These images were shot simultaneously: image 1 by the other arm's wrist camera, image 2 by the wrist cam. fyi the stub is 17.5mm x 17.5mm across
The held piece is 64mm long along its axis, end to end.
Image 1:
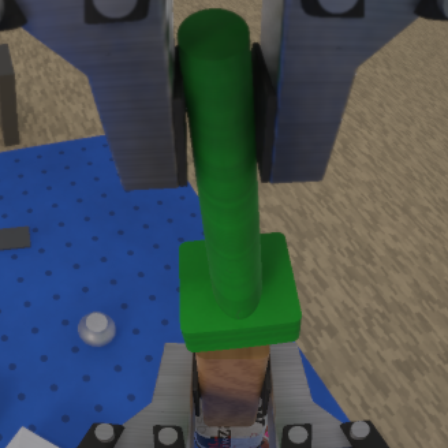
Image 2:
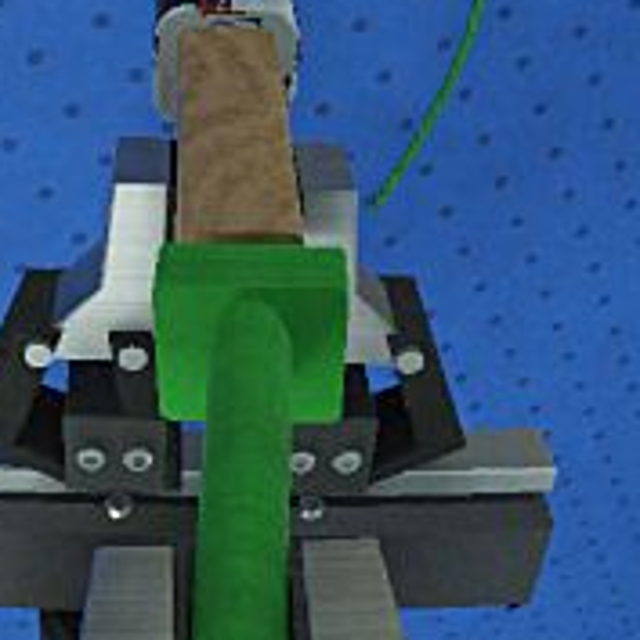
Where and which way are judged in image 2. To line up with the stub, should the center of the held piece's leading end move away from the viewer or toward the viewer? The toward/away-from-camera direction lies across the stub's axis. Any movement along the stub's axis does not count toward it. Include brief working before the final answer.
Image 2: leading end at [252, 313], stub at [238, 279]
Image 1: leading end at [238, 301], stub at [232, 326]
Let g be the gap along the axis, d the offset away from image 2's camera, and s the offset to the right in image 2
s ≈ 1.5 mm
In image 2 it looks 4.8 mm out along the axis: 0.67 g + 0.74 d = 4.8
In image 1 it looks 5.9 mm out along the axis: 0.49 g - 0.86 d + 0.14 s = 5.9
Solving: g = 8.9 mm, d = -1.6 mm
Final answer: away
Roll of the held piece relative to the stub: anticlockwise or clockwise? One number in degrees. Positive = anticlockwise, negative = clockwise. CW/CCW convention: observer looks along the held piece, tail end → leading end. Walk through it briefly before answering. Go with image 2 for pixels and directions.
Across its leading end, its midline runs from [161, 311] to [343, 314]
Matched to the stub, that would run from [161, 306] to [342, 319]
So it's rolled about 4° anticlockwise
Final answer: 4
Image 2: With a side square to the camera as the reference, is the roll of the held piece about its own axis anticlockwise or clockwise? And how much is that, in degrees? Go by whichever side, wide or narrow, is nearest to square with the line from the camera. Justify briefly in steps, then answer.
Across its leading end, its midline runs from [161, 311] to [343, 314]
Square to the camera, that would run from [161, 309] to [342, 316]
So it's rolled about 1° anticlockwise
Final answer: 1 degree anticlockwise
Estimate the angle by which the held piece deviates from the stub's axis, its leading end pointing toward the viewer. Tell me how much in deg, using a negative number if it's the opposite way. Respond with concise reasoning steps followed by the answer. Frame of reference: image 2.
Leading end at [252, 313]
50 mm back along its center line: [240, 625]
If it were straight, that would be at [276, 632]
The difference has a component of 7.4 px toward the viewer
At about 4.79 px/mm, that's 7.4 / 4.79 = 1.5 mm
Its tail end leans asin(1.5 / 50) = 2° that way, so its leading end points away from the viewer
Final answer: -2
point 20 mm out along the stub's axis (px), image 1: [233, 279]
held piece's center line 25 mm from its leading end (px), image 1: [231, 227]
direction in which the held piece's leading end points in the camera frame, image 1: [0.07, 0.76, 0.65]
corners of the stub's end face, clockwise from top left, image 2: [178, 230], [306, 233], [294, 324], [174, 322]
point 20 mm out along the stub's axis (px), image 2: [245, 382]
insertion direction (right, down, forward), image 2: [-0.06, -0.57, 0.82]
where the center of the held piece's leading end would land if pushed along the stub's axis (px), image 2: [248, 270]
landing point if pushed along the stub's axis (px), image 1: [237, 320]
